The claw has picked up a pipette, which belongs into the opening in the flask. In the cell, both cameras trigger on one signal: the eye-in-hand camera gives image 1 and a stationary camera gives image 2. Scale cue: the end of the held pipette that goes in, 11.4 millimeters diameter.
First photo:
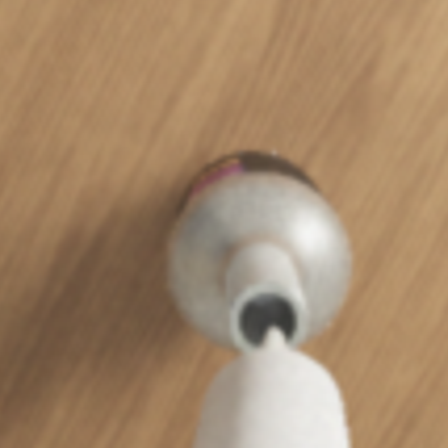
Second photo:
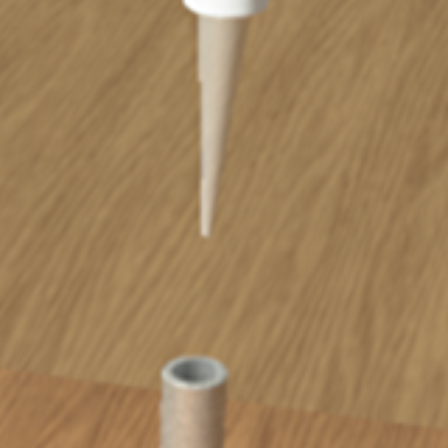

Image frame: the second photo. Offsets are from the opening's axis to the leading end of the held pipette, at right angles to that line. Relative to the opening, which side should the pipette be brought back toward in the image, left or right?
Left
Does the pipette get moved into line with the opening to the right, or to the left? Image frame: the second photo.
left
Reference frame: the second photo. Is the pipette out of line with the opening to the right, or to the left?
right
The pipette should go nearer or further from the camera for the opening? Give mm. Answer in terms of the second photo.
Further, 4.5 mm.
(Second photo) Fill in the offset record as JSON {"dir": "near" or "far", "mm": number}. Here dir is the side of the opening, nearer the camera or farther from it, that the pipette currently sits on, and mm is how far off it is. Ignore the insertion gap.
{"dir": "near", "mm": 4.5}
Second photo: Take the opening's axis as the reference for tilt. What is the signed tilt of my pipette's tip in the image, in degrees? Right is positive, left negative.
-2.2°
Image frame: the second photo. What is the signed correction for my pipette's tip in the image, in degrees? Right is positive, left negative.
2.2°
